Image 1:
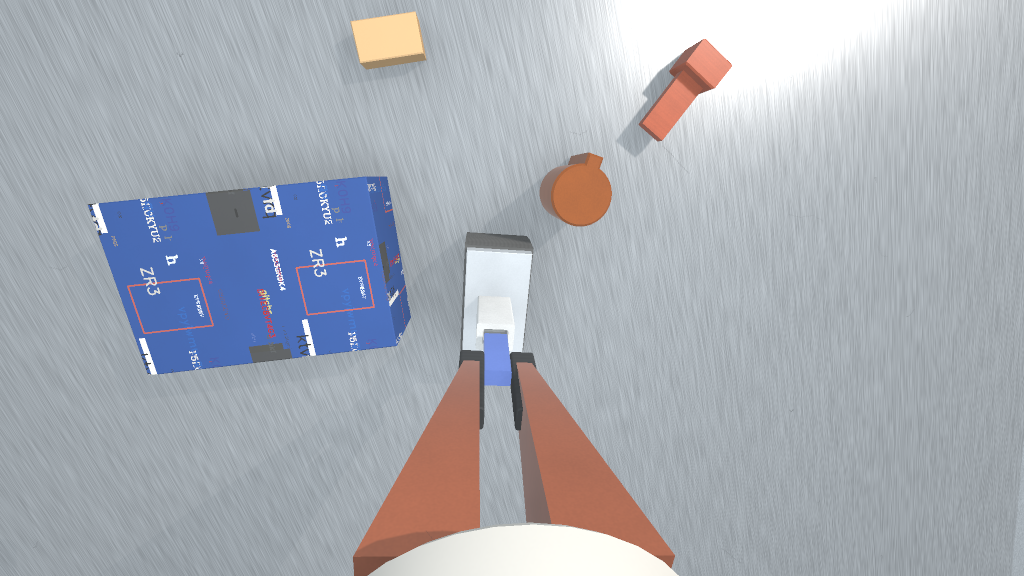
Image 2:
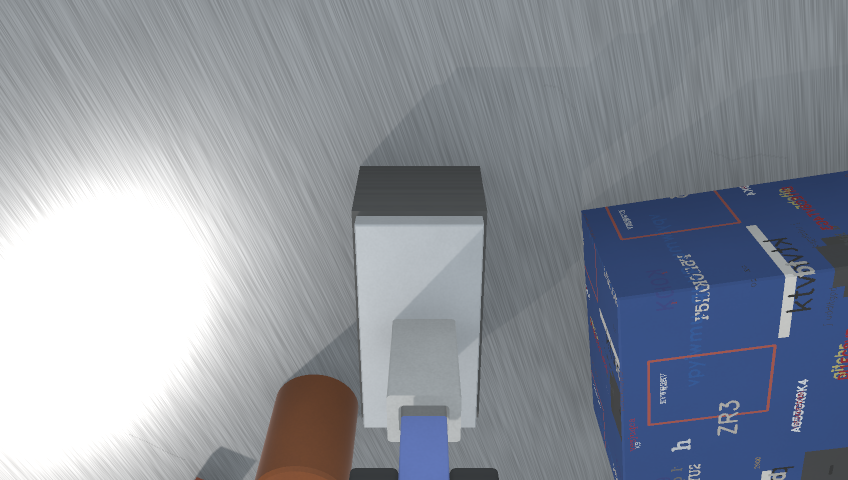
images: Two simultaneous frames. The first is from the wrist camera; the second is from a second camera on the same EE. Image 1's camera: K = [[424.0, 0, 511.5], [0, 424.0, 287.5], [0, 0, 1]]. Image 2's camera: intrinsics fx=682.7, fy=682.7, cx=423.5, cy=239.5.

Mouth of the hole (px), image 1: [495, 337]
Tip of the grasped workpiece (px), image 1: [495, 340]
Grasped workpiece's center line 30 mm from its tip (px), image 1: [497, 373]
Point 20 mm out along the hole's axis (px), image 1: [496, 357]
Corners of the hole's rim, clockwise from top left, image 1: [483, 329], [507, 330], [506, 344], [482, 343]
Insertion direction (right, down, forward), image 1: [-0.06, -0.36, 0.93]
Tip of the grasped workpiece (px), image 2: [424, 427]
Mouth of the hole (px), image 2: [423, 419]
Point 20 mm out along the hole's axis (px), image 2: [423, 477]
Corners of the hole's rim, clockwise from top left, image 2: [400, 407], [447, 407], [446, 431], [401, 431]
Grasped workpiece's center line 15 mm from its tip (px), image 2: [424, 471]
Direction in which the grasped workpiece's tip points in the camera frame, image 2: [0.00, -0.43, 0.91]
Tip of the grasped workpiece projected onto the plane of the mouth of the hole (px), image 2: [424, 419]
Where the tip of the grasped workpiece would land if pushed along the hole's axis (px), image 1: [495, 337]

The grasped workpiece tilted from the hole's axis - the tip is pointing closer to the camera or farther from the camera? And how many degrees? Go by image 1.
Farther, 0.2°

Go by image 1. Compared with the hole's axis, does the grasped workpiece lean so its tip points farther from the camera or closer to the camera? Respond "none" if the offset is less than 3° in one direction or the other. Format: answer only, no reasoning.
none

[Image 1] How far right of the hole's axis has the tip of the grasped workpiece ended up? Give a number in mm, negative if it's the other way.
0.0

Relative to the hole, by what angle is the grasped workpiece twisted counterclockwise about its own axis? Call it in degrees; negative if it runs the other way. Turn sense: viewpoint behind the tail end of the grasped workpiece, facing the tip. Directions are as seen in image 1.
0.0

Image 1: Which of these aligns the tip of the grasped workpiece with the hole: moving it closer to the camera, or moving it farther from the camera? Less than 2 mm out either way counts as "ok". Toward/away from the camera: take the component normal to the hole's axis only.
ok
